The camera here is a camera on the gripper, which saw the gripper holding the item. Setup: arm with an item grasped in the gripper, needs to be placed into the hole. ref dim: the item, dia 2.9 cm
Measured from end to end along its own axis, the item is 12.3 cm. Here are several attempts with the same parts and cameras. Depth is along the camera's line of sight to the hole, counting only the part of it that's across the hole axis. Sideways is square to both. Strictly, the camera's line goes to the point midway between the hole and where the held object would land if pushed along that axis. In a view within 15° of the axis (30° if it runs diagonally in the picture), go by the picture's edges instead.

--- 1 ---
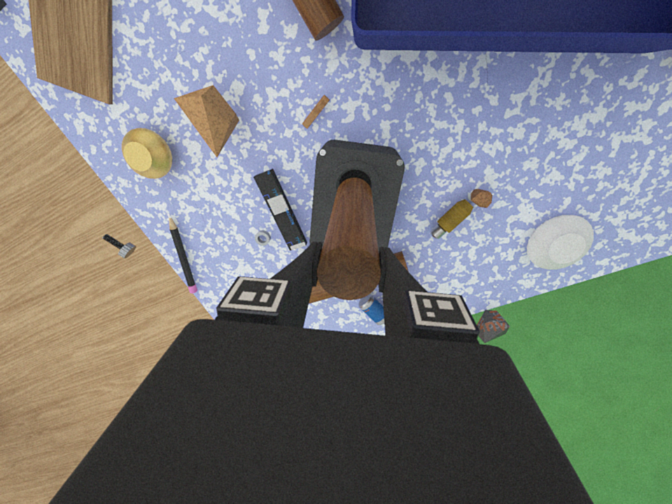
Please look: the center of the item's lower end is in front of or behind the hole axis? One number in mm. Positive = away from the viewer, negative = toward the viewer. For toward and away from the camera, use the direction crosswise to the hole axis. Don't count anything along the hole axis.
0

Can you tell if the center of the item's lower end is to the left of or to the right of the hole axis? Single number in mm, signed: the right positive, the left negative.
0

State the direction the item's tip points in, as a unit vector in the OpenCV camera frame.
[0.07, -0.46, 0.89]

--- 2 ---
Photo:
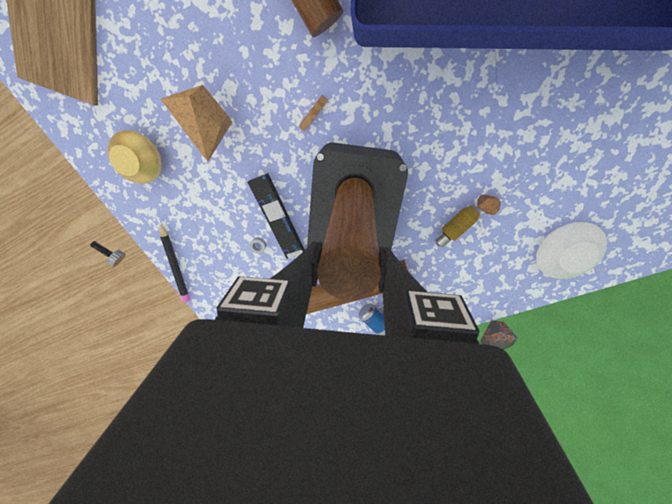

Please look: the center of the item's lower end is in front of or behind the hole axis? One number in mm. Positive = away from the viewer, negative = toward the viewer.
0

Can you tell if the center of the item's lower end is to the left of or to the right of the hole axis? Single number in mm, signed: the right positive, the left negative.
0

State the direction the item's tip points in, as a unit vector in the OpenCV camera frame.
[0.08, -0.46, 0.89]

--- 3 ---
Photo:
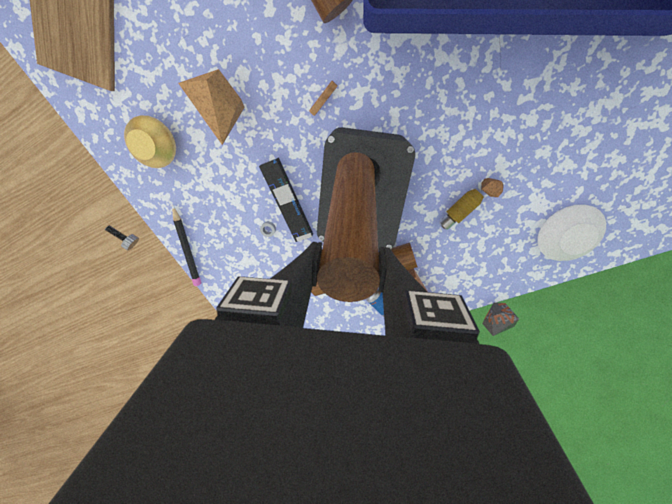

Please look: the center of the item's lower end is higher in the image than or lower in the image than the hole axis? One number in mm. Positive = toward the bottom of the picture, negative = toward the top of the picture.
-10

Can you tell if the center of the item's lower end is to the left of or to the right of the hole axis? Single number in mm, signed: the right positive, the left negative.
-7

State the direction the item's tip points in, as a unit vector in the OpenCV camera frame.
[0.08, -0.62, 0.78]

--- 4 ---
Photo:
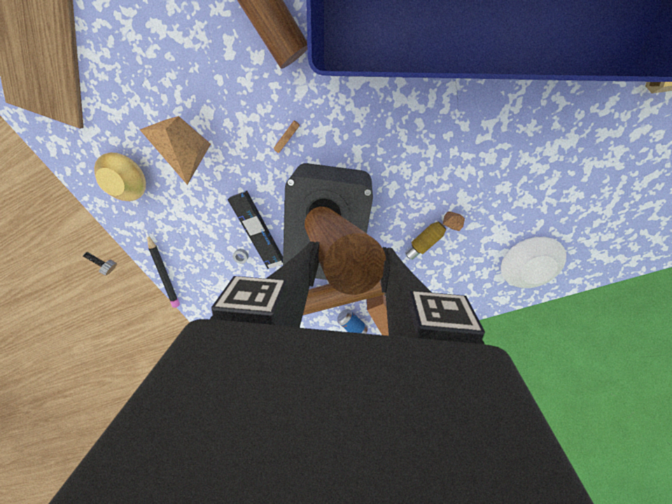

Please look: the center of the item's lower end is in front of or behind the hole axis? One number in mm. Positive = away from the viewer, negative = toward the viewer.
0

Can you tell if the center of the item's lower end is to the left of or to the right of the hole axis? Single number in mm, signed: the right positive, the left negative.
0

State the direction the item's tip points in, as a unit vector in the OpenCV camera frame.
[-0.17, -0.24, 0.96]

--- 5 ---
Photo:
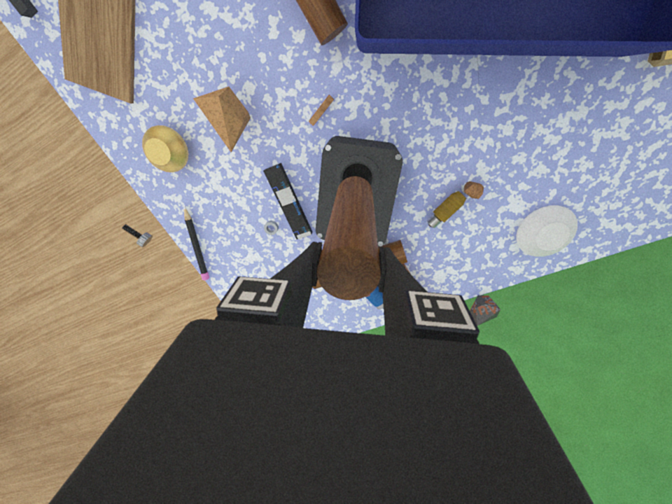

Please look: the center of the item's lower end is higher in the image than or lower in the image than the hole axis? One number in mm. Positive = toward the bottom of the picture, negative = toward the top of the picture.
-2

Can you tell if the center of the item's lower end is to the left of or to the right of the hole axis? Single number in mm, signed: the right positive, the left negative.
-1

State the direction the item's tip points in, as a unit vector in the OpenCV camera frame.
[0.08, -0.47, 0.88]

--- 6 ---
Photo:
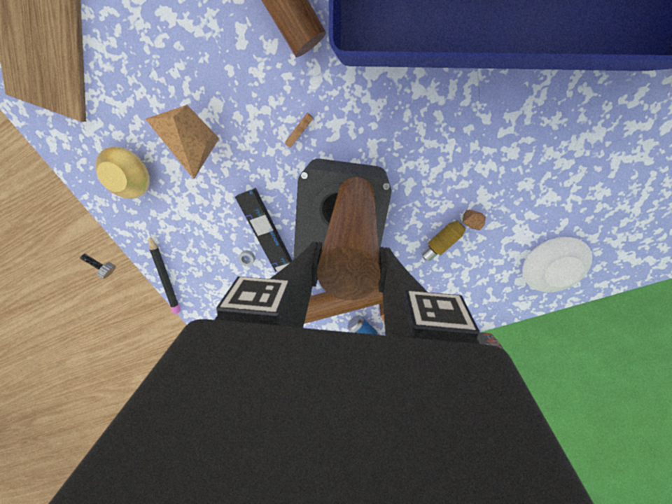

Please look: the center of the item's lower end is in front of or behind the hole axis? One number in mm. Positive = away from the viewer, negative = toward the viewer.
-16

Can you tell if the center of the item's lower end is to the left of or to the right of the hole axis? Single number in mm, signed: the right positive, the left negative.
12

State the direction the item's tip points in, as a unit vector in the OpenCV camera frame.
[0.09, -0.46, 0.88]

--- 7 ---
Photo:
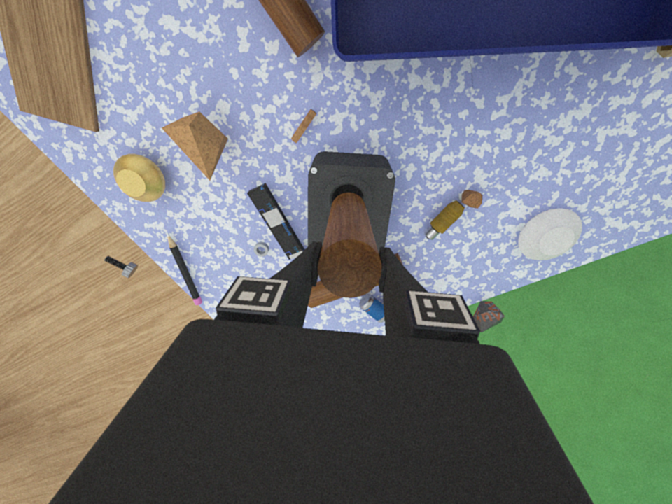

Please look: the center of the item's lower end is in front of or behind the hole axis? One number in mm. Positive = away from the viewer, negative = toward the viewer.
-2

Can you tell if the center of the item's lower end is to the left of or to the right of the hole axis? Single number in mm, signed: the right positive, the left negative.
0

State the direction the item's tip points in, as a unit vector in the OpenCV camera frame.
[0.03, -0.35, 0.94]

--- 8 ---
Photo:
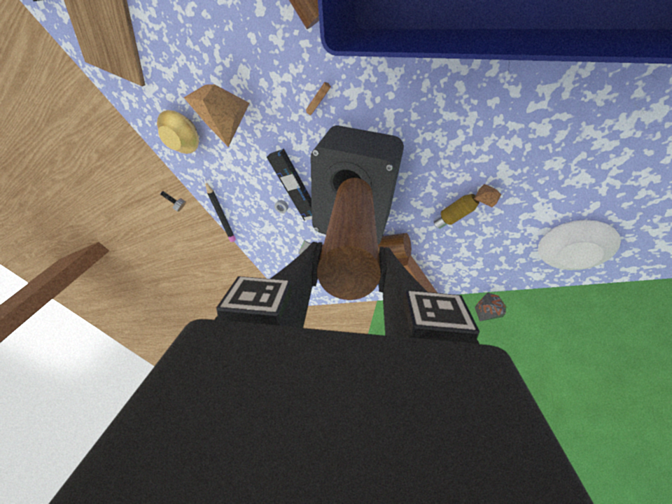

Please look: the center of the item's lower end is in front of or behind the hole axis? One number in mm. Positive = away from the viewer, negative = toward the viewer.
-17

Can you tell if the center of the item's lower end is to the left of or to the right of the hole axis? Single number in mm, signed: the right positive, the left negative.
10

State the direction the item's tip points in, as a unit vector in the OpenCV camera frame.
[0.08, -0.46, 0.89]
